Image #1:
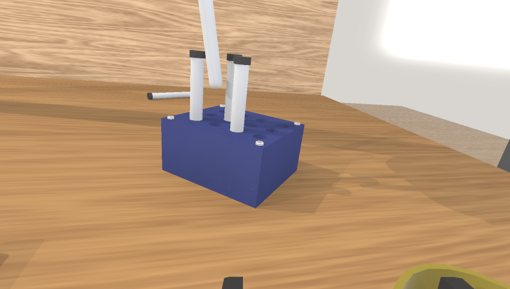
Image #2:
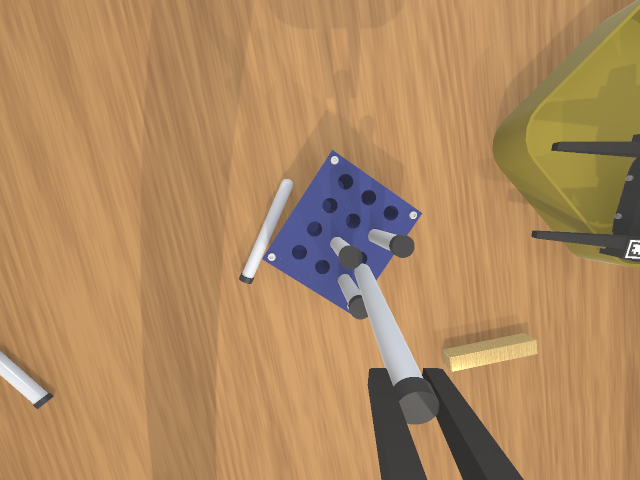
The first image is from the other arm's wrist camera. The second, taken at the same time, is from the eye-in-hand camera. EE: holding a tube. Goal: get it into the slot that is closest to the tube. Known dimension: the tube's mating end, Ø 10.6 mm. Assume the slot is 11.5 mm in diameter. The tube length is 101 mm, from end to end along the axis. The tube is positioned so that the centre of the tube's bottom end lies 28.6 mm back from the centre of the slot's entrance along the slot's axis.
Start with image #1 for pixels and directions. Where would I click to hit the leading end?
(216, 88)

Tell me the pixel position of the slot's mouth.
(215, 124)

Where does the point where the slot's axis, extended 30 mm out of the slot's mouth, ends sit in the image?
(217, 88)

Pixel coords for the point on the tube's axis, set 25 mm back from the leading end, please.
(212, 56)

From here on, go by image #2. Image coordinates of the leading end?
(361, 268)

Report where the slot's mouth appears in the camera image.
(360, 258)

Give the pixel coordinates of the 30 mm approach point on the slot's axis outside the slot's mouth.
(370, 267)

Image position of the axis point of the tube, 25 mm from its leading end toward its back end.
(368, 286)

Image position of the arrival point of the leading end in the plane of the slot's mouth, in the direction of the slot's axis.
(352, 260)

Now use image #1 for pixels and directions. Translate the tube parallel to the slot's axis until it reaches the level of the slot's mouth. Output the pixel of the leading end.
(214, 122)

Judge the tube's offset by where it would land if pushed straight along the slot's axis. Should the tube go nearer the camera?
Yes

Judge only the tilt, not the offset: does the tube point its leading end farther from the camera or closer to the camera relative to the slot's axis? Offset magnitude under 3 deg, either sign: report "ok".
closer

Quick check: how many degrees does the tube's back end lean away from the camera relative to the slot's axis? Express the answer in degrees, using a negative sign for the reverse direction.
+4

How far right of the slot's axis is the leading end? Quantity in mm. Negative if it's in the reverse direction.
-0.6

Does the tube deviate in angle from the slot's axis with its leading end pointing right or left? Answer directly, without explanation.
right

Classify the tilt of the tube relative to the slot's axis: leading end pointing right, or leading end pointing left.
right

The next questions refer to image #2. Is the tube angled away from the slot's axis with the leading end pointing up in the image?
yes

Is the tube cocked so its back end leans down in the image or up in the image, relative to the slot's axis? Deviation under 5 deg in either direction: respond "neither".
down
